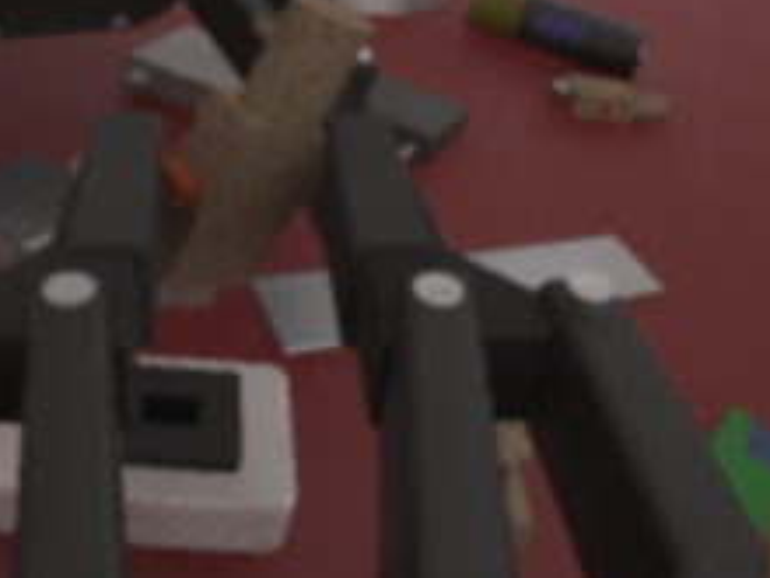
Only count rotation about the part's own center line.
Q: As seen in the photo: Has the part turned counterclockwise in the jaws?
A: Yes
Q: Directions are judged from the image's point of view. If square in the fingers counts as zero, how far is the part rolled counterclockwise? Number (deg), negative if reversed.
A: 30
